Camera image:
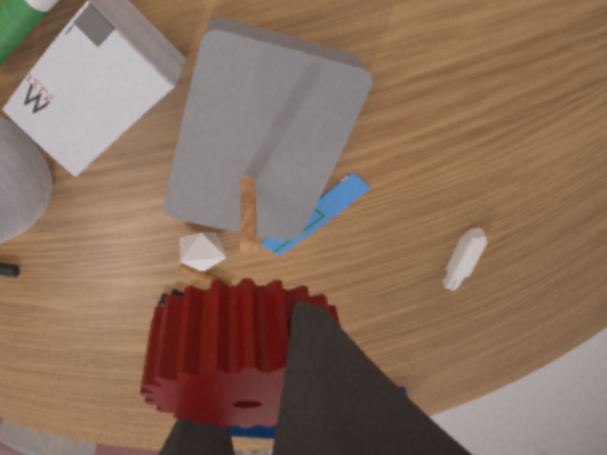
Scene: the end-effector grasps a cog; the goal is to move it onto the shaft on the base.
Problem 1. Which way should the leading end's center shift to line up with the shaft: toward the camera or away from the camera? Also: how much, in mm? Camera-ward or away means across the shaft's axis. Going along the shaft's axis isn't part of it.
away, 2.6 mm
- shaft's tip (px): (248, 247)
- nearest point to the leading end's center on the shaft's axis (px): (250, 333)
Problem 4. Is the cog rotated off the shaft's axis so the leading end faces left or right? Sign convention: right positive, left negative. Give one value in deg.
-0.8
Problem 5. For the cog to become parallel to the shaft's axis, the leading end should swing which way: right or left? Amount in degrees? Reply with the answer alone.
right, 0.8 deg
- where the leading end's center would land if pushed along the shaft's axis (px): (244, 242)
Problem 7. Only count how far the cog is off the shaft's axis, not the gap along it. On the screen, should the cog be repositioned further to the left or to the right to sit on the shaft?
It should be repositioned further to the right.
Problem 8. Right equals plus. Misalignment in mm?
-1.4 mm
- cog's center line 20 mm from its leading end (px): (247, 391)
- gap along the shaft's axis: 35.6 mm
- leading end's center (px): (245, 329)
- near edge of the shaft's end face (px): (248, 241)
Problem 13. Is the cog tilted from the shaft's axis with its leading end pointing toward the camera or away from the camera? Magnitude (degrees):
toward, 0.4 deg
